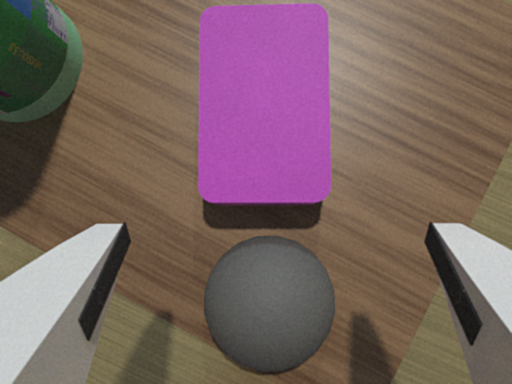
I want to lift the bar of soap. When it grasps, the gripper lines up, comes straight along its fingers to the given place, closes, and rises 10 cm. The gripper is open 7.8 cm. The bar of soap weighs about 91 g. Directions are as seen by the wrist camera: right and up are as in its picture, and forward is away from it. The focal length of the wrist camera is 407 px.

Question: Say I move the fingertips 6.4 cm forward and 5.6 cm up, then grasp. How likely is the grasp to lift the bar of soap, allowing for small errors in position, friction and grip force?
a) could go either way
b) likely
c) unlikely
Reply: a

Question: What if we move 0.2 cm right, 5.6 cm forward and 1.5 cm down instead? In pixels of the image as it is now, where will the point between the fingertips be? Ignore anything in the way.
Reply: (273, 255)

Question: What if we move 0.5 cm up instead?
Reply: (275, 212)

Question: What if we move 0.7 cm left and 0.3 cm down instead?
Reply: (246, 245)

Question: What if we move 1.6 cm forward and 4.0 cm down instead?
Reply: (272, 359)

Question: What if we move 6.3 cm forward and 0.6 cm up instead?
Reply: (268, 203)

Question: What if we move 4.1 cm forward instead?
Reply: (269, 220)

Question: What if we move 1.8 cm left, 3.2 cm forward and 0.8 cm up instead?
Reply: (217, 198)
